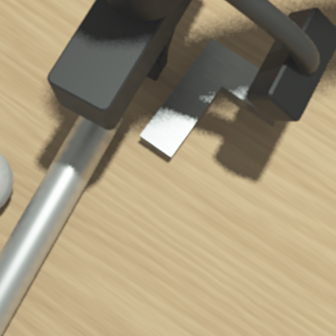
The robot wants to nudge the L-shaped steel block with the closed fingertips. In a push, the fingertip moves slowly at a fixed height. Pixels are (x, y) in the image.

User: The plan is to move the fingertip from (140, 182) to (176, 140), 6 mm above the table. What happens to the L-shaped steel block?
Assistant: It slides along with almost no turn.
